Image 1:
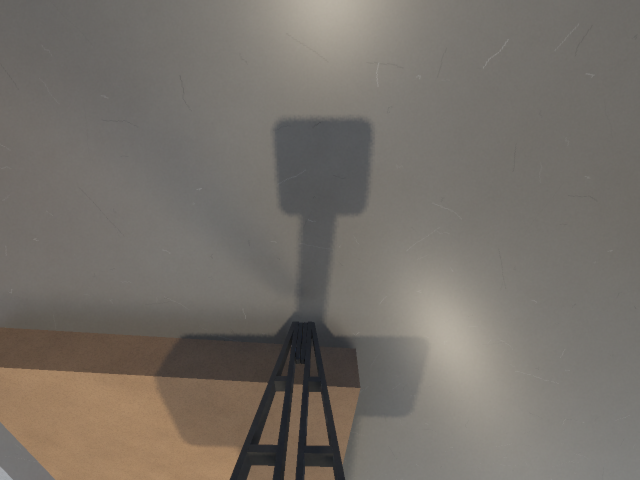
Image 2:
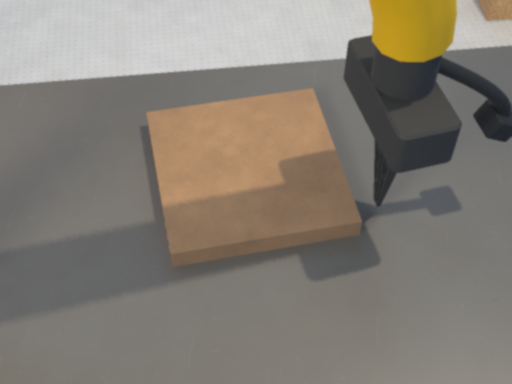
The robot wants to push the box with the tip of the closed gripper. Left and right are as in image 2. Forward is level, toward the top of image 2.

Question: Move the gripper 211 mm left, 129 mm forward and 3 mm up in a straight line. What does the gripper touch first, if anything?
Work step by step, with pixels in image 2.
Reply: Path of the gripper's tip: [376, 202] to [184, 113]
Height above the table: 10 mm to 12 mm
After 33 mm, a finger hits the box at [345, 177].
Answer: The box
